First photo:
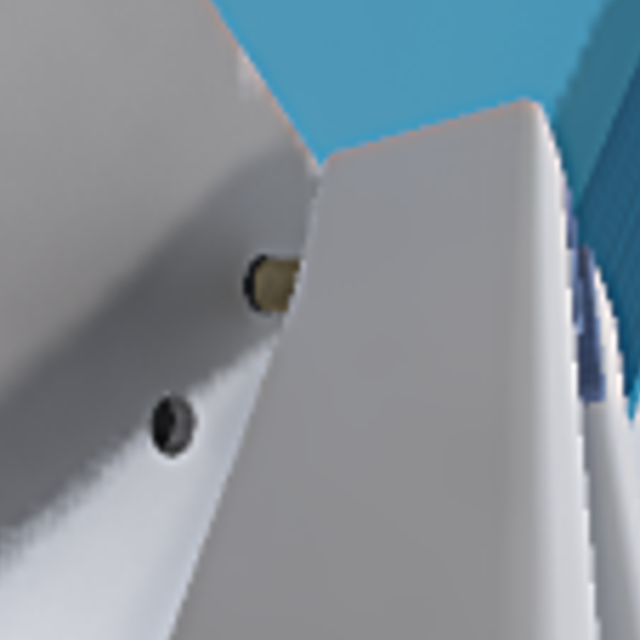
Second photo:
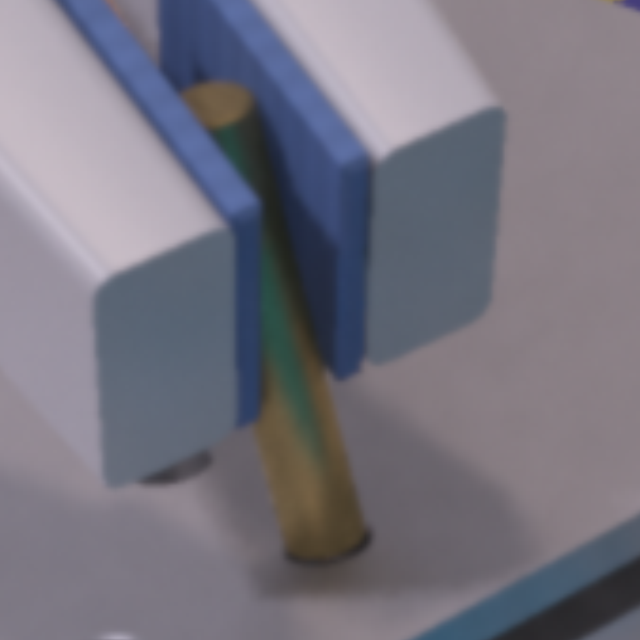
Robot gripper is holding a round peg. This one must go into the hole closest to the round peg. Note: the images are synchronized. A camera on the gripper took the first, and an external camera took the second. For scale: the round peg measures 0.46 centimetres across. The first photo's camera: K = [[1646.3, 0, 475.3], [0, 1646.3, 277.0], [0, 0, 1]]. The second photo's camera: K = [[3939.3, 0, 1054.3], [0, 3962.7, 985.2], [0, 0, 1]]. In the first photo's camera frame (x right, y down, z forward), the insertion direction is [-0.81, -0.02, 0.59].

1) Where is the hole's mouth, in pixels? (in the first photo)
(265, 284)
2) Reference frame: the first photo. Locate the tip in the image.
(268, 285)
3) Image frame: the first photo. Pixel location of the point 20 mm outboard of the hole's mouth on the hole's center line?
(454, 290)
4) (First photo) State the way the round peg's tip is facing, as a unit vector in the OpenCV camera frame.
[-0.86, -0.02, 0.51]
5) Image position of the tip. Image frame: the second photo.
(325, 537)
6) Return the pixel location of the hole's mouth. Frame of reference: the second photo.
(328, 541)
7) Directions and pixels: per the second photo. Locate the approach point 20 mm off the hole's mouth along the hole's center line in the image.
(251, 209)
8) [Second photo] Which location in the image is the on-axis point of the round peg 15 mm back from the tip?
(263, 304)
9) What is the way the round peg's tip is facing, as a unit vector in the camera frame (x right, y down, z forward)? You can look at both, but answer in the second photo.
[0.10, 0.74, 0.66]
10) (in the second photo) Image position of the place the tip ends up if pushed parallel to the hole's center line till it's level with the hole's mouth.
(326, 542)
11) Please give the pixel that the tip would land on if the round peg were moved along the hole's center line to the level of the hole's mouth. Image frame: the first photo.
(266, 285)
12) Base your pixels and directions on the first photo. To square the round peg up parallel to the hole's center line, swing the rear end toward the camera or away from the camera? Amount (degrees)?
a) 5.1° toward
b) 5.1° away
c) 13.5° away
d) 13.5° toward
a
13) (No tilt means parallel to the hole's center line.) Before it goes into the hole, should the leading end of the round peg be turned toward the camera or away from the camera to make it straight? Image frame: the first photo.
away
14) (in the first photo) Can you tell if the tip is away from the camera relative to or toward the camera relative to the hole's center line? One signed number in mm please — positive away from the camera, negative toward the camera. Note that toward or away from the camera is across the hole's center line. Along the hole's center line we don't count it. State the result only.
0.0
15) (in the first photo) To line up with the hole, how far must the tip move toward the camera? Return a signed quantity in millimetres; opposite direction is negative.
0.0
